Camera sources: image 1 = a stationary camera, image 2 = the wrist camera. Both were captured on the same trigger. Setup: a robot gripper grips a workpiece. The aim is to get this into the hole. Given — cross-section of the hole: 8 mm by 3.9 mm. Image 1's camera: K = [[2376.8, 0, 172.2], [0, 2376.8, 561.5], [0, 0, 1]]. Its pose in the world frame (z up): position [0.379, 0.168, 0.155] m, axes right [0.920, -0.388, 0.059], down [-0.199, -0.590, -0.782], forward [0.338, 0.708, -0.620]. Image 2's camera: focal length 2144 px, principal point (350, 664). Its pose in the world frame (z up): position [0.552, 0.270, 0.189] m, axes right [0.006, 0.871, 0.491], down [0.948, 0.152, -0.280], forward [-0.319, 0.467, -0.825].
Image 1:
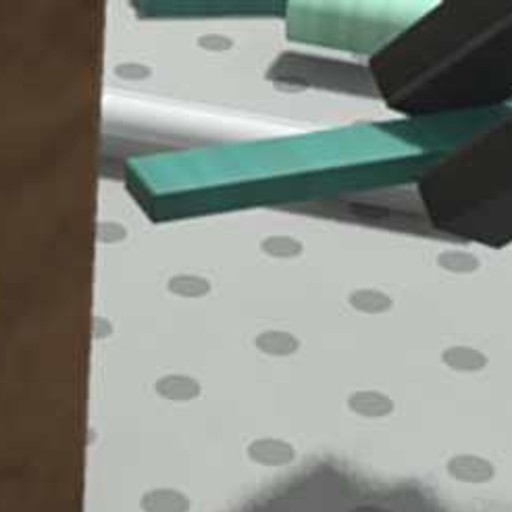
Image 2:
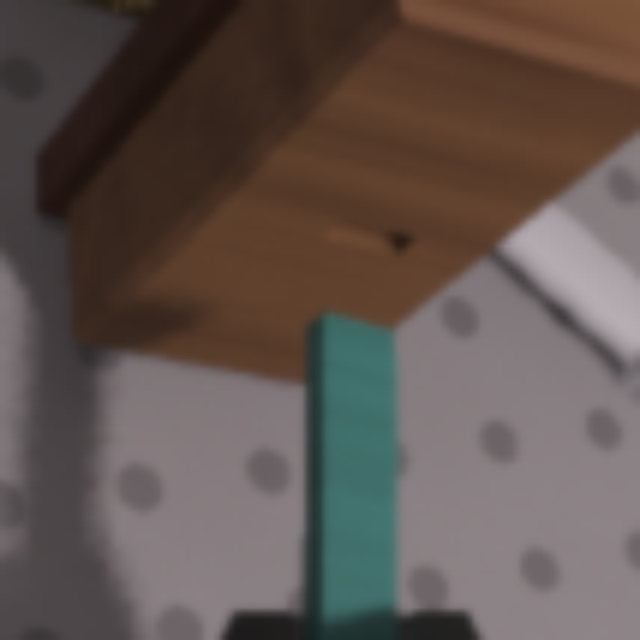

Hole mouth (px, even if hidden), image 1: (30, 202)
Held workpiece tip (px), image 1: (138, 192)
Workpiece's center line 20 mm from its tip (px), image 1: (321, 163)
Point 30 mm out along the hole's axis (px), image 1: (300, 151)
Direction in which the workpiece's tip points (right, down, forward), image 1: [-0.92, 0.19, -0.33]
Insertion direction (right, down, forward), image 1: [-0.90, 0.23, -0.37]
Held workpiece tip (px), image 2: (350, 327)
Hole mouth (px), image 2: (369, 238)
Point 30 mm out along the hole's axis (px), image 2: (387, 539)
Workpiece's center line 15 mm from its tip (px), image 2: (350, 479)
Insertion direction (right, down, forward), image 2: [-0.05, -0.95, 0.29]
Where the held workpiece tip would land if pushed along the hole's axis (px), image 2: (345, 227)
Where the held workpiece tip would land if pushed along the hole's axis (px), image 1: (43, 209)
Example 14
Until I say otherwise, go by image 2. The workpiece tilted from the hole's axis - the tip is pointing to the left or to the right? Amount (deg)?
3 degrees right
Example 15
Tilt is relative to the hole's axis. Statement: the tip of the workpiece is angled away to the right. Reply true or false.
true
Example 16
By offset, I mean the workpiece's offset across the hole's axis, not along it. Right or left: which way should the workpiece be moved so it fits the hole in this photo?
right
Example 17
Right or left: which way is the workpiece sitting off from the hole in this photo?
left
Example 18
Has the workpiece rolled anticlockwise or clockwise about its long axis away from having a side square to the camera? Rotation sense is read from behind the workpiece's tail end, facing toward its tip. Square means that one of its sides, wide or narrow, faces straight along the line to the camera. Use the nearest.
Clockwise
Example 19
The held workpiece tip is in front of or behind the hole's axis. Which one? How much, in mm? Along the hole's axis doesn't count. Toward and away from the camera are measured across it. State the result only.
2.2 mm in front
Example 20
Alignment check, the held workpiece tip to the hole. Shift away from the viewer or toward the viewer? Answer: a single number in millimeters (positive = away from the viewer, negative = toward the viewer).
2.2
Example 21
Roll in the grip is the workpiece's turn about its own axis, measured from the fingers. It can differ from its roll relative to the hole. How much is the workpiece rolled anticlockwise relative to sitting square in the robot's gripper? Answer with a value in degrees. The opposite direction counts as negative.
-31
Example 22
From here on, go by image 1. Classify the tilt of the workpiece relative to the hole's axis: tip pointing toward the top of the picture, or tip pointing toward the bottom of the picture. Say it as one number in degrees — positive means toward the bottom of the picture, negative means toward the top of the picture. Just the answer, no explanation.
-2
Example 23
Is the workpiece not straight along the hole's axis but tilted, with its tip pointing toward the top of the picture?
Yes
